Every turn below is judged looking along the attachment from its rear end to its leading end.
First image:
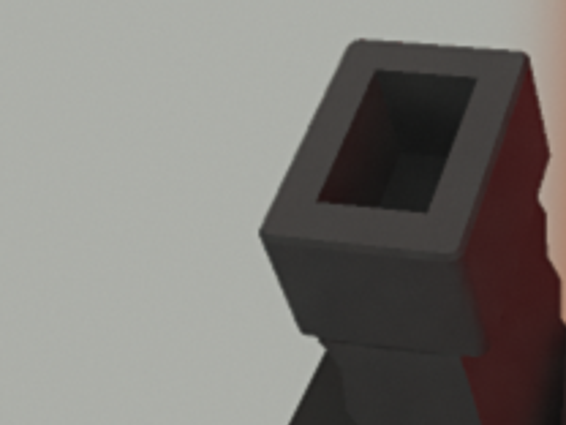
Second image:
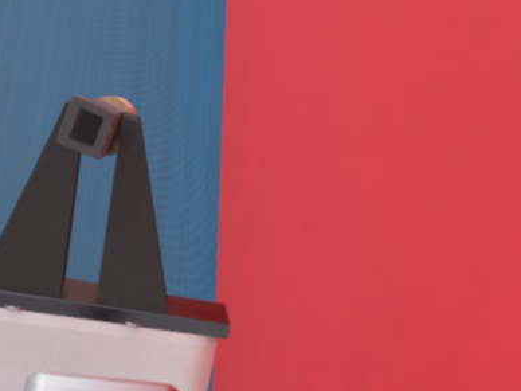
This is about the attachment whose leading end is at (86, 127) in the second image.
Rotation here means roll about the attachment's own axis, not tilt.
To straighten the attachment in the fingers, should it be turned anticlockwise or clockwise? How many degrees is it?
11 degrees clockwise
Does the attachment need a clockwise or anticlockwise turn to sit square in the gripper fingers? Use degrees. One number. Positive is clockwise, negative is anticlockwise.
11
